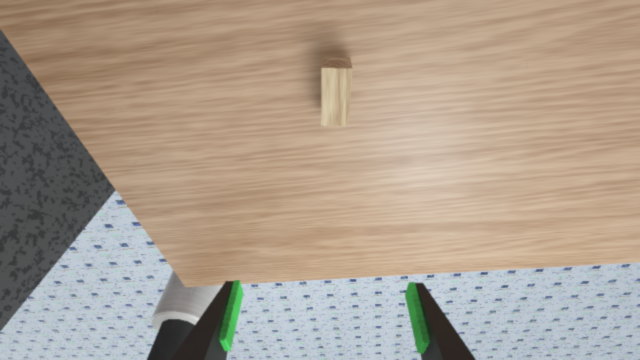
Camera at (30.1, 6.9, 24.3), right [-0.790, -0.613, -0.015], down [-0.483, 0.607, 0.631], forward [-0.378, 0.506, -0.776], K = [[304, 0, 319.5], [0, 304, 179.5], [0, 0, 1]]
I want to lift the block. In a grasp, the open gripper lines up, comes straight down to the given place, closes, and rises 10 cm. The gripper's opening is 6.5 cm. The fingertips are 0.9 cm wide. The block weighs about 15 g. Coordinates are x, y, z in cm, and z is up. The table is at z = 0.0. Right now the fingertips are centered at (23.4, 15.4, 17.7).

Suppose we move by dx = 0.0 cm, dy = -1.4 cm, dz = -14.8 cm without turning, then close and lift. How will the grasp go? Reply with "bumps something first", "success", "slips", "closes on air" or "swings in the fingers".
closes on air

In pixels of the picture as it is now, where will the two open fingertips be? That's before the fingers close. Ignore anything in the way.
(292, 100) and (379, 100)
